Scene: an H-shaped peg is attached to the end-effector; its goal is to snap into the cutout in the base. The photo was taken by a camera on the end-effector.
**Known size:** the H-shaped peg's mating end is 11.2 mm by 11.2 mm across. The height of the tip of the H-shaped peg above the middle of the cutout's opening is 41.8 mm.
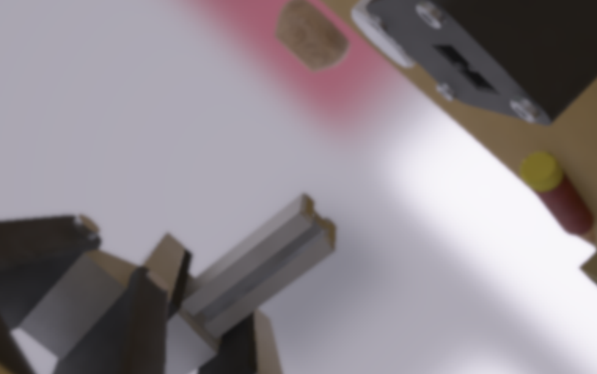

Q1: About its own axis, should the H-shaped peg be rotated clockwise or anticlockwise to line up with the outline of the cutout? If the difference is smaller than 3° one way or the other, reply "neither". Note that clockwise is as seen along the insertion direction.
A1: neither
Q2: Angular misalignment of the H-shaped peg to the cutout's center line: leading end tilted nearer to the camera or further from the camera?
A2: nearer
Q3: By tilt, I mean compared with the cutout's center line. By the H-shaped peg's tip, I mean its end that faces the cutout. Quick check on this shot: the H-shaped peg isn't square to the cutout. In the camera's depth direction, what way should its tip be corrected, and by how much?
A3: Away from the camera, 10°
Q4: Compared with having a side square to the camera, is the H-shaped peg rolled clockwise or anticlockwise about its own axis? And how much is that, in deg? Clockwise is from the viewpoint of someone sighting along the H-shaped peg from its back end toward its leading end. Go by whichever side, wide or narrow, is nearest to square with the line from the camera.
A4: clockwise, 16°
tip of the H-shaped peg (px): (321, 218)
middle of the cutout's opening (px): (465, 69)
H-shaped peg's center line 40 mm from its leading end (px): (188, 319)
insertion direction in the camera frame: [0.68, -0.72, -0.15]
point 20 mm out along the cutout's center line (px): (394, 142)
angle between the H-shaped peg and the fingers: 104°
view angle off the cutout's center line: 79°
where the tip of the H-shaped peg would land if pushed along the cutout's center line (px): (464, 69)
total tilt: 13°
